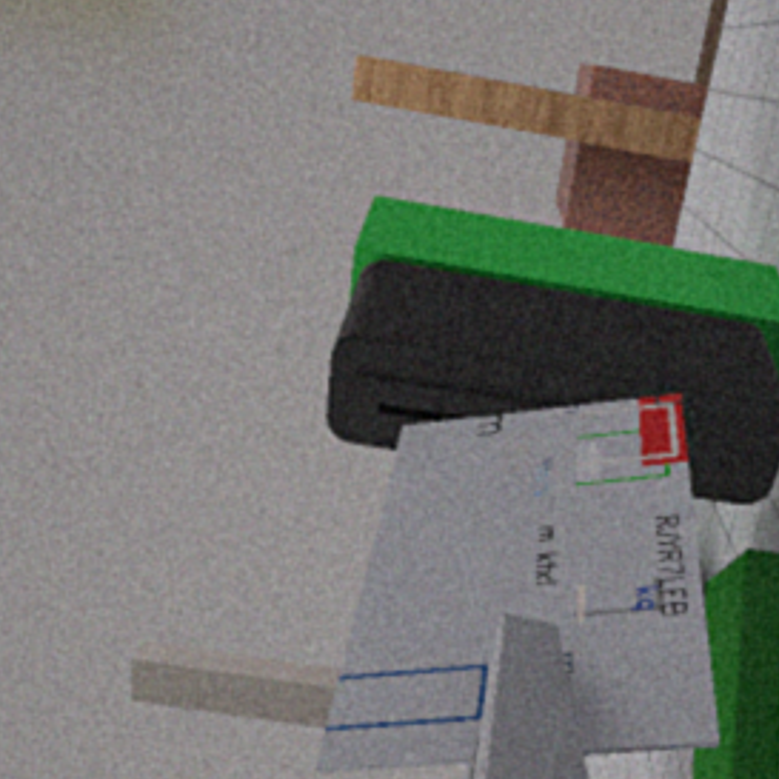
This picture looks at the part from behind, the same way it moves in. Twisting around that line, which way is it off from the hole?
Counterclockwise.
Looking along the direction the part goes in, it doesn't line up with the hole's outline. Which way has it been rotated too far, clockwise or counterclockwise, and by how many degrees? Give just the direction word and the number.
counterclockwise 19
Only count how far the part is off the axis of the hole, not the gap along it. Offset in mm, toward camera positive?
16.1 mm
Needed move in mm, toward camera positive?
-16.1 mm
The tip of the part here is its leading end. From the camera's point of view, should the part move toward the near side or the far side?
Toward the far side.
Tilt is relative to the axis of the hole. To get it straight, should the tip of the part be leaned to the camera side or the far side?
Lean it 3° to the far side.
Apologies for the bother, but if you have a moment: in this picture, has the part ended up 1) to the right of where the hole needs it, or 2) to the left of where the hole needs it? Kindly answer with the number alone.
1
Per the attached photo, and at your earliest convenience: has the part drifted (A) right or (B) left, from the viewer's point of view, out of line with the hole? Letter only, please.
A
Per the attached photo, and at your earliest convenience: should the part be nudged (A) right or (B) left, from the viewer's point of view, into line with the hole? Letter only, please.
B
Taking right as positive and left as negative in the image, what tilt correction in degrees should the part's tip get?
-2°
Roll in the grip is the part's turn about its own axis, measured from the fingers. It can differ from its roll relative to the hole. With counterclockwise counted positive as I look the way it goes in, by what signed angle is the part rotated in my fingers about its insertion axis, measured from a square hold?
25°
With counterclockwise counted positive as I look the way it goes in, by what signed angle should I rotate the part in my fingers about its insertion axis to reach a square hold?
-25°
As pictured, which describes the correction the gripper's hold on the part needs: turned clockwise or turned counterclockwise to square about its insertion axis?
It needs to be turned clockwise.
